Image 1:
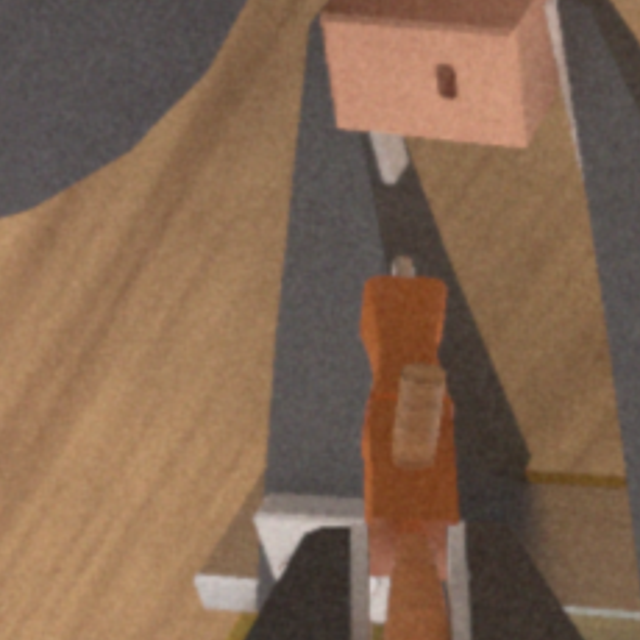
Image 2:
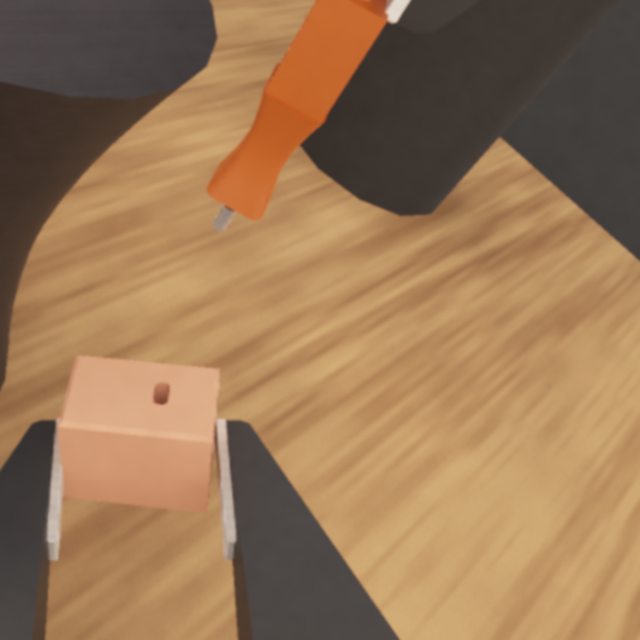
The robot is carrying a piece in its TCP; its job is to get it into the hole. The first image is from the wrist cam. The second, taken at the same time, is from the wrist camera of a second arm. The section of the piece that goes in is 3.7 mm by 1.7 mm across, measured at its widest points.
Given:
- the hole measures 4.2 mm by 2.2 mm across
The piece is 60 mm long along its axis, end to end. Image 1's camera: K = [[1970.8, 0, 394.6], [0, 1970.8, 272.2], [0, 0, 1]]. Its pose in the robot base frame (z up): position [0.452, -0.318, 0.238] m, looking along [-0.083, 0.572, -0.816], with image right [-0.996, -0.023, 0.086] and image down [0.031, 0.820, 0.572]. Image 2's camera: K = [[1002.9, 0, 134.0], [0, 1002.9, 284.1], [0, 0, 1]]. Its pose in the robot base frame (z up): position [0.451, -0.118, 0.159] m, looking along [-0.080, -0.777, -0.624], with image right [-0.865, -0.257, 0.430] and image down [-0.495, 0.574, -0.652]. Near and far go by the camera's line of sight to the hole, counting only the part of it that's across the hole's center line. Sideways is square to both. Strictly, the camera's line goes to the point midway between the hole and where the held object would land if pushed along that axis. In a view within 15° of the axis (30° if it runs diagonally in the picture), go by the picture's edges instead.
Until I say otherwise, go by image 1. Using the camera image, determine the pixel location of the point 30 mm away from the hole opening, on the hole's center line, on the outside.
(336, 252)
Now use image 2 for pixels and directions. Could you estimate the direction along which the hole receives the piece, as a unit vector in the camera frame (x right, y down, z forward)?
[0.00, 0.76, 0.65]
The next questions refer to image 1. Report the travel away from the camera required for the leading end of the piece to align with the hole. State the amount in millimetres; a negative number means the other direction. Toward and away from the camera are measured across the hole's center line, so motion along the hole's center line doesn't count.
3.2
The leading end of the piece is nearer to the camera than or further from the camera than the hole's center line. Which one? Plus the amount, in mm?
nearer, 3.2 mm
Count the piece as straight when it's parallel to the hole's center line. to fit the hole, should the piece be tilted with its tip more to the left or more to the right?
right
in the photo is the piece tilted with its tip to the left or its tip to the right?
left
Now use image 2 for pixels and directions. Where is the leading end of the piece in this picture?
(221, 221)
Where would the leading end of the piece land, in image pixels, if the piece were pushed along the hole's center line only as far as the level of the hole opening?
(209, 400)
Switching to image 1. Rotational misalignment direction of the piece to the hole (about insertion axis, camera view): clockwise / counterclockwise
clockwise
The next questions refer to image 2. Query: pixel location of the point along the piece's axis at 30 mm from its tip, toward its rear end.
(347, 15)
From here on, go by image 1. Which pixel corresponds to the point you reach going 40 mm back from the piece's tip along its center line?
(413, 621)
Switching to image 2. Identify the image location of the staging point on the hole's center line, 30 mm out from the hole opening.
(165, 221)
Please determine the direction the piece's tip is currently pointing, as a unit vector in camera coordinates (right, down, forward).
[-0.35, 0.63, 0.69]
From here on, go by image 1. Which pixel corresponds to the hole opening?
(446, 81)
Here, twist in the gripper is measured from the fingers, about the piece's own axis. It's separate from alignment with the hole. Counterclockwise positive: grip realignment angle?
+6°
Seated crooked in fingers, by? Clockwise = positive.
+6°
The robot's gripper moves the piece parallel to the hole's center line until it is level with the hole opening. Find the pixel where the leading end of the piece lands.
(509, 91)
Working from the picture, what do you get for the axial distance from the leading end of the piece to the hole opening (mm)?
31.1 mm
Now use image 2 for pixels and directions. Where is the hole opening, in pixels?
(161, 393)
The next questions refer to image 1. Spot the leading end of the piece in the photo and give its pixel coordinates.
(401, 271)
